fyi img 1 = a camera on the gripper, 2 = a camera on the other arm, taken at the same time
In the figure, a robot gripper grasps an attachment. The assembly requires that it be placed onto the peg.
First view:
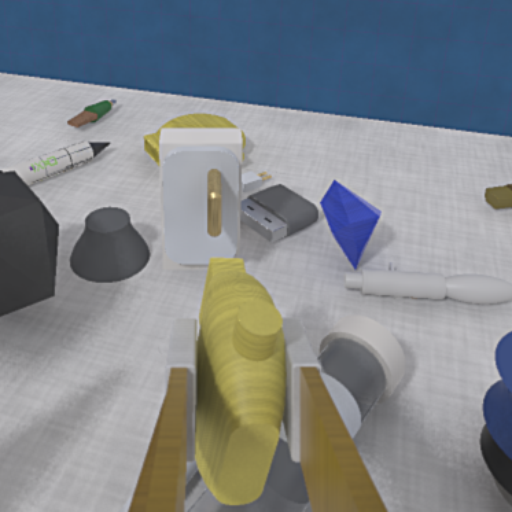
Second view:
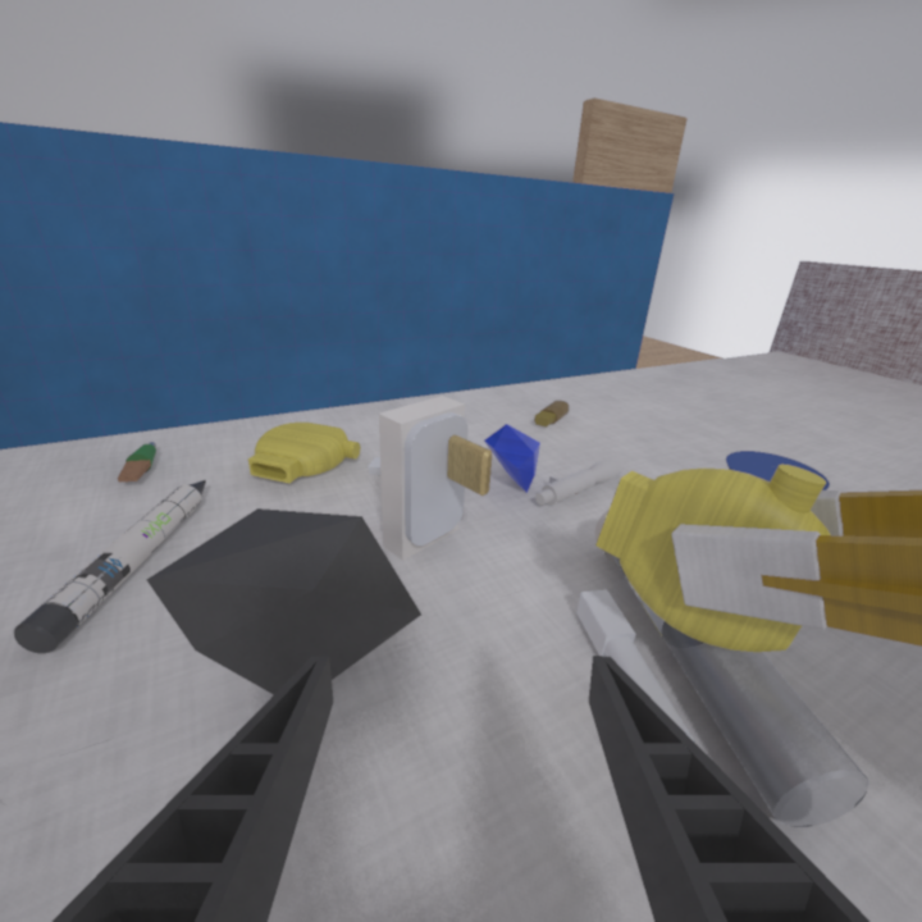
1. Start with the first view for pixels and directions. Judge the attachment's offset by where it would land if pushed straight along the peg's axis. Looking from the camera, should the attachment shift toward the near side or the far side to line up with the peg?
Far side

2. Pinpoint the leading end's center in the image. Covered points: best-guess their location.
(220, 288)

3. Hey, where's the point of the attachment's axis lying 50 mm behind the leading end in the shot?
(239, 420)

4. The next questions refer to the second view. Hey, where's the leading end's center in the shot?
(613, 508)

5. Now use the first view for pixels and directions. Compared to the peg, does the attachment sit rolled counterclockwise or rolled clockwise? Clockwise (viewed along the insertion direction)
Clockwise

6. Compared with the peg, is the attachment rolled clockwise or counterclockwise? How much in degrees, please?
Clockwise, 8°

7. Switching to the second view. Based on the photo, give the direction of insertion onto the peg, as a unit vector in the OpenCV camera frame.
[-0.71, -0.35, 0.61]

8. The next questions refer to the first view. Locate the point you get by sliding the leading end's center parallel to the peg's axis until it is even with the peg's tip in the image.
(217, 198)

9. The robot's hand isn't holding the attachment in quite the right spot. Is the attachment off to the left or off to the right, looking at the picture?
It's off to the right.

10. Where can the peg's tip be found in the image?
(214, 217)

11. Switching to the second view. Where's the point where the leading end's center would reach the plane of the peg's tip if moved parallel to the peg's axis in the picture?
(492, 454)

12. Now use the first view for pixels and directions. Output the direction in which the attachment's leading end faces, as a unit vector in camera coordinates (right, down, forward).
[-0.11, -0.47, 0.88]

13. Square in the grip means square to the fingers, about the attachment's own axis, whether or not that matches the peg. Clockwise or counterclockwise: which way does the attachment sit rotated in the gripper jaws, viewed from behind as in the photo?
Clockwise

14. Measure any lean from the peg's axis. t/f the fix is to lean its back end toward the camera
true

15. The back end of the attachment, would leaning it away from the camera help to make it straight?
No

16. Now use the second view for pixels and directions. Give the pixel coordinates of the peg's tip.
(488, 474)

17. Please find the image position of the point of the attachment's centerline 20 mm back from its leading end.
(667, 534)

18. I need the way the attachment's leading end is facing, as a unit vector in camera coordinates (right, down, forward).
[-0.77, -0.39, 0.51]

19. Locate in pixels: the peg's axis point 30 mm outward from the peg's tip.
(543, 501)

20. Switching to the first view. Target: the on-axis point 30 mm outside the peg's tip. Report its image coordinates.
(215, 260)

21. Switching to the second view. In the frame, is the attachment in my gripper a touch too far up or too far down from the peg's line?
up
